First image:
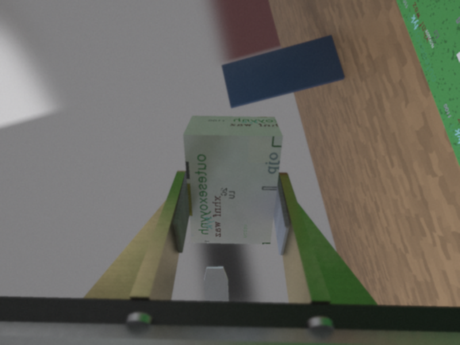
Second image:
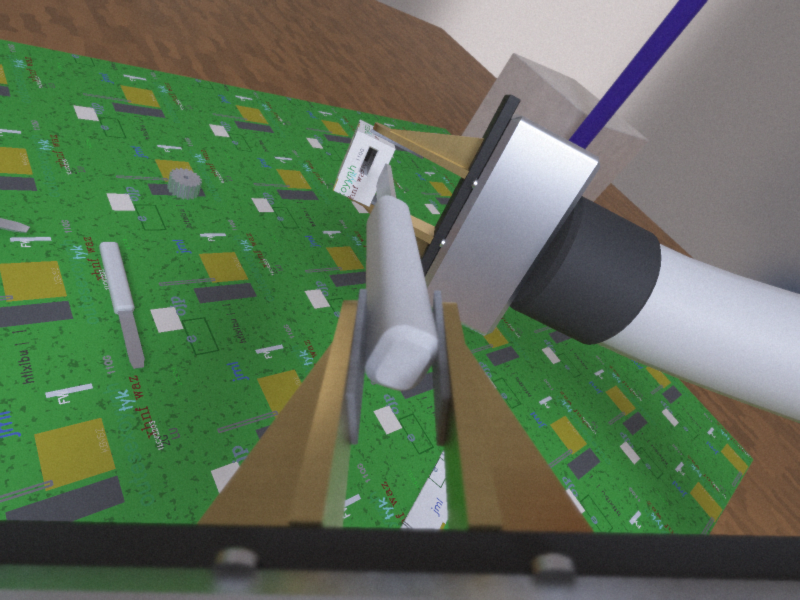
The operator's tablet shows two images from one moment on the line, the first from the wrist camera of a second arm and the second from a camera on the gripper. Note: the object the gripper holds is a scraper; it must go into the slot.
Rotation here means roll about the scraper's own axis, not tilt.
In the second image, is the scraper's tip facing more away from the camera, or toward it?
Away
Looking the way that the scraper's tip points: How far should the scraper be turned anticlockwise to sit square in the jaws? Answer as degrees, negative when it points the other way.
26
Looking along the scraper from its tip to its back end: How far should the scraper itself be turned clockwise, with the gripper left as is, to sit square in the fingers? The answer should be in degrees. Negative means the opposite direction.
26
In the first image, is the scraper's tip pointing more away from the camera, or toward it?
Toward
